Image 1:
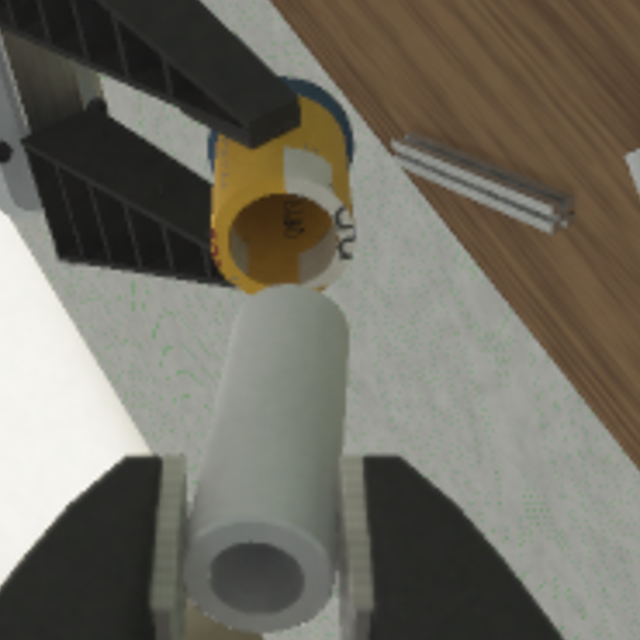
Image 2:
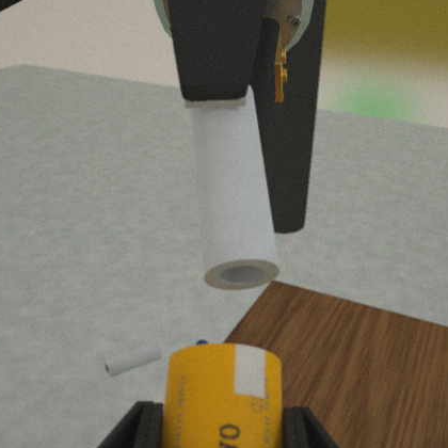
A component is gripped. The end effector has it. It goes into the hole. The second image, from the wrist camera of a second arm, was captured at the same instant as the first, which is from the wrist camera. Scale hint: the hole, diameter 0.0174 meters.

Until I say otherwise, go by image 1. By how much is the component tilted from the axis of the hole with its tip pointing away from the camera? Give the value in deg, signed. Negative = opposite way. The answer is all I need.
7
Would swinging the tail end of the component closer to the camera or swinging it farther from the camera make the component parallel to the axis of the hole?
farther
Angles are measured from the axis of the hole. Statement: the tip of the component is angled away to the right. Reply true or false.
true
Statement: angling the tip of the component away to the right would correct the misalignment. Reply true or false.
false
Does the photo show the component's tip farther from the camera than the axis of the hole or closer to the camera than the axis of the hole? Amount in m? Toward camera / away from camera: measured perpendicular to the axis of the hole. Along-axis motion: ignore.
farther, 0.0029 m
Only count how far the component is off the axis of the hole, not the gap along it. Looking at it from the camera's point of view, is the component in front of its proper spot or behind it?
behind
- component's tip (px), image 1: (290, 336)
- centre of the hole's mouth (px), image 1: (283, 241)
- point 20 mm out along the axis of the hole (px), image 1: (284, 317)
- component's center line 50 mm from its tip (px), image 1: (258, 564)
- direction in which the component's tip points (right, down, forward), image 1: [0.09, -0.57, 0.81]
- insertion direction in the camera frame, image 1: [0.00, -0.67, 0.74]
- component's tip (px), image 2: (241, 275)
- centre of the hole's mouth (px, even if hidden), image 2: (225, 363)
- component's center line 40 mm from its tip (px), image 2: (225, 133)
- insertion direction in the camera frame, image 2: [-0.02, 0.85, -0.52]
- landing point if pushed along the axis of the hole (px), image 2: (239, 365)
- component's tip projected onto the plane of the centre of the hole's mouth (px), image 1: (288, 257)
